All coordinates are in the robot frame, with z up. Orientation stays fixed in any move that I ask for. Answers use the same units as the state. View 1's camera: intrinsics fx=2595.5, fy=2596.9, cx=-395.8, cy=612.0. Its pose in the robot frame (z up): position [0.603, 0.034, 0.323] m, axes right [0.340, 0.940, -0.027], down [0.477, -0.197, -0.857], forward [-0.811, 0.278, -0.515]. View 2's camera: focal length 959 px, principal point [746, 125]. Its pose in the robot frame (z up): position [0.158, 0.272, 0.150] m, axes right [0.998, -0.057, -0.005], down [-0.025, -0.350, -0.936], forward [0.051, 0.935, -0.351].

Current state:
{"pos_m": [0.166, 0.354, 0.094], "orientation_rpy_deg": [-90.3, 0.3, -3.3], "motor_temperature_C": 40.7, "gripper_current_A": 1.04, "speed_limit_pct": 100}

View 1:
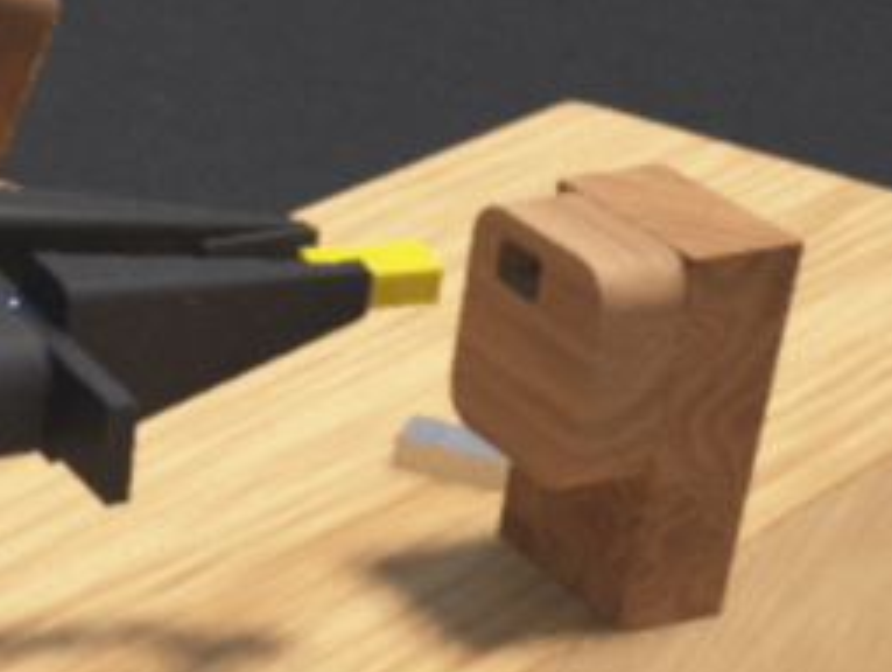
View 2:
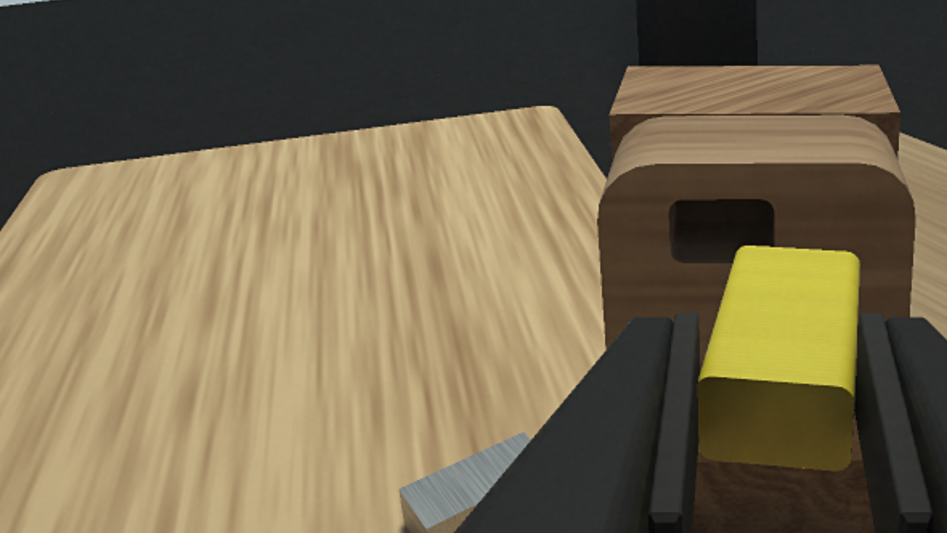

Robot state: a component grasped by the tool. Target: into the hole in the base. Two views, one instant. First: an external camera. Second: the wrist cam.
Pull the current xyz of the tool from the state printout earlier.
[0.166, 0.354, 0.094]
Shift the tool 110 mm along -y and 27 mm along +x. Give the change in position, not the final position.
[0.027, -0.110, 0.000]
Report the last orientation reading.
[-90.3, 0.3, -3.3]
